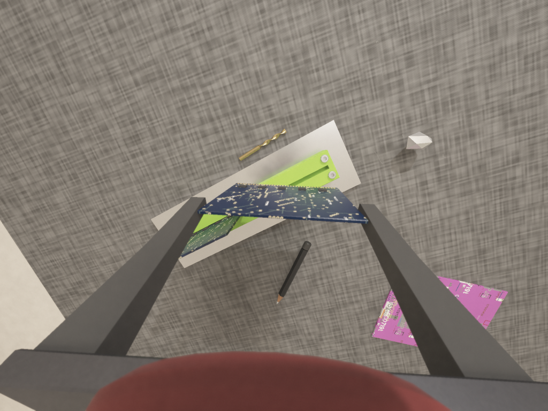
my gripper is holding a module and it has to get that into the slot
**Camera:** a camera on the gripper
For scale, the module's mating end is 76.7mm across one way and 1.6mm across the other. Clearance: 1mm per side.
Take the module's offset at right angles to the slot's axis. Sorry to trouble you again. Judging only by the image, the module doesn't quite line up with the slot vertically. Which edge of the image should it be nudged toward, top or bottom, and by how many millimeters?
Bottom, 5.7 mm

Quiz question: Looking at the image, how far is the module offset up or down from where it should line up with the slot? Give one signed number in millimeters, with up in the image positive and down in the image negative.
+5.7 mm

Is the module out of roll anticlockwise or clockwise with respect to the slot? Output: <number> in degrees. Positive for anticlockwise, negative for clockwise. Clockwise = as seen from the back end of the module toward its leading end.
-30

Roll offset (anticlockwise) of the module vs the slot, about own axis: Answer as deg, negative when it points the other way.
-30

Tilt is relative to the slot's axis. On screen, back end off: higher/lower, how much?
Lower, 2°

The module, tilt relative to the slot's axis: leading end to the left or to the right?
Right

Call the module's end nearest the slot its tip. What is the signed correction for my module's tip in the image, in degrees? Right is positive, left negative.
-2°

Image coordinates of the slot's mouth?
(288, 186)

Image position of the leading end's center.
(286, 186)

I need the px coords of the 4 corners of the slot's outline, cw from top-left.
(250, 204), (327, 164), (329, 168), (252, 207)

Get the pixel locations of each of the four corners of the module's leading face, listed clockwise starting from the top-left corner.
(238, 183), (335, 187), (334, 189), (238, 185)

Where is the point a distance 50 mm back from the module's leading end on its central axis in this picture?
(282, 205)

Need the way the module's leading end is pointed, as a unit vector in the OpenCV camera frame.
[0.09, -0.29, 0.95]

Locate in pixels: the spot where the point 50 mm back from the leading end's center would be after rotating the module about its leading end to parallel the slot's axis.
(286, 201)

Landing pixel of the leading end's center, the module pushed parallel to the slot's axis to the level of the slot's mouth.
(286, 180)
